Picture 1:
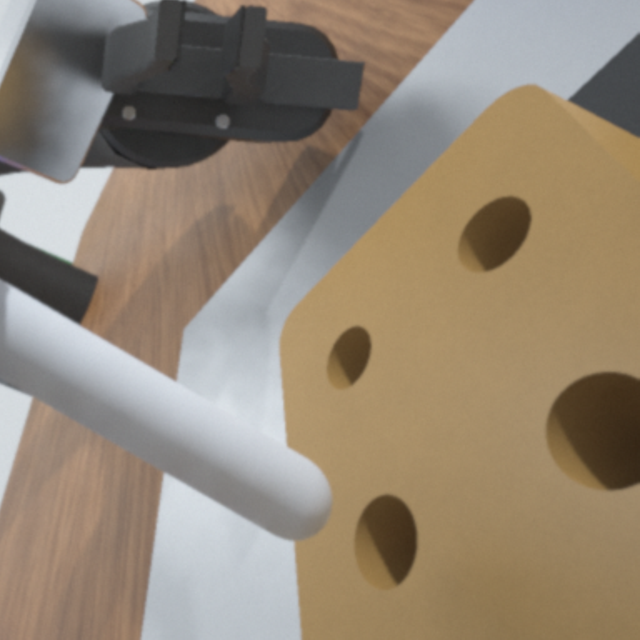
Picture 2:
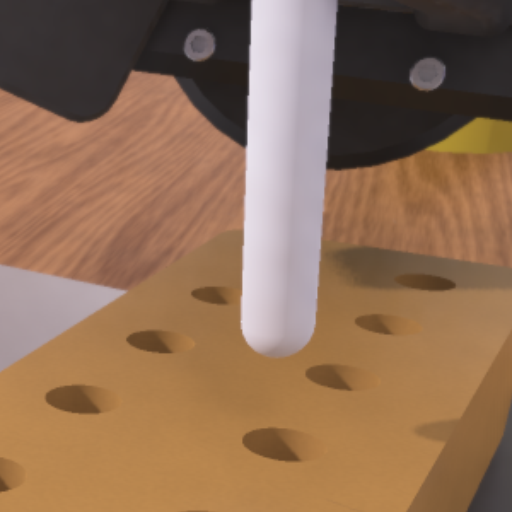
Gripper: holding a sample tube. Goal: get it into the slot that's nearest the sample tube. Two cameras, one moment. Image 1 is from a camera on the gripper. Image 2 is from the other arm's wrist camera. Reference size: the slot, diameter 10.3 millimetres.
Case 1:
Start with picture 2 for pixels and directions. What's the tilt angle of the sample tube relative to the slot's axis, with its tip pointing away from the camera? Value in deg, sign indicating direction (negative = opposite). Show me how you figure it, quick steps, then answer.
If it were straight, the sample tube would be seen about 71° from end-on
It's seen about 64° from end-on
Its rear end leans 71 - 64 = 7° toward the camera, so its tip points away from the camera
Answer: 7
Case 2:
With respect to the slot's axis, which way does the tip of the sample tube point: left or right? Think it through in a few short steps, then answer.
Tip at [276, 353]
30 mm back along its center line: [289, 104]
If it were straight, that would be at [312, 98]
The difference has a component of 22.0 px left
At about 9.34 px/mm, that's 22.0 / 9.34 = 2.4 mm
Its rear end leans asin(2.4 / 30) = 5° that way, so its tip points right
Answer: right
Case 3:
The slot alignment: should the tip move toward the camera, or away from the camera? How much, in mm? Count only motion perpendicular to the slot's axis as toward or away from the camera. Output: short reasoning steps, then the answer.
Picture 2: tip at [276, 353], slot at [284, 444]
Picture 1: tip at [322, 514], slot at [383, 540]
Let g be the gap along the axis, d the offset away from picture 2's camera, and s the offset to the right in picture 2
s ≈ -2.5 mm
In picture 2 it looks 10.8 mm out along the axis: 0.92 g + 0.39 d = 10.8
In picture 1 it looks 6.1 mm out along the axis: 0.78 g - 0.46 d + 0.42 s = 6.1
Solving: g = 10.7 mm, d = 2.5 mm
Answer: toward, 2.5 mm
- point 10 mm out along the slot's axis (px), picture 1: [308, 510]
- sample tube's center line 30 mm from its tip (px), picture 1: [82, 375]
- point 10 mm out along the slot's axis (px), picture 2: [295, 368]
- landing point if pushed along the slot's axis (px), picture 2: [265, 433]
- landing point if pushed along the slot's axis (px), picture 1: [406, 548]
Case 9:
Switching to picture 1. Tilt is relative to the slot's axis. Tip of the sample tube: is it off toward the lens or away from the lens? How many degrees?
Toward the lens, 2°
